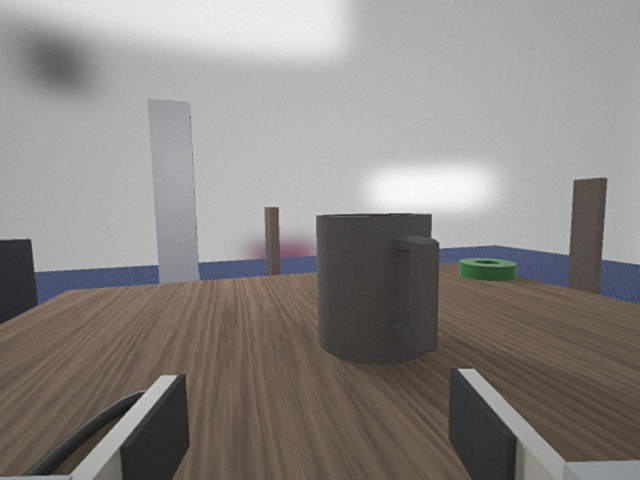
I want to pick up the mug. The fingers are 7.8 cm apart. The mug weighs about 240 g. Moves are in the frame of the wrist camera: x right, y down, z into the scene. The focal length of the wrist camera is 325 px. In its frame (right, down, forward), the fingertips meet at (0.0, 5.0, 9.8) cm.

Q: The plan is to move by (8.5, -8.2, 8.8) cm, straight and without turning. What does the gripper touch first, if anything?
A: Nothing

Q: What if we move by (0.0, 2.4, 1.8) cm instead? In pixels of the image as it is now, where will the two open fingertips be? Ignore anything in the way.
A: (208, 452) and (428, 446)

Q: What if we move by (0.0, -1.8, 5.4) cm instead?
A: (235, 310) and (402, 306)

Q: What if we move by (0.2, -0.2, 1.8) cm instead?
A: (214, 377) and (433, 372)

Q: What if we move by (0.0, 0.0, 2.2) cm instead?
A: (212, 378) and (424, 373)

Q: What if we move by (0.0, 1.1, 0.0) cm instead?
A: (188, 447) and (448, 441)

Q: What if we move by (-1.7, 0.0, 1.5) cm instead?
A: (157, 387) and (383, 382)
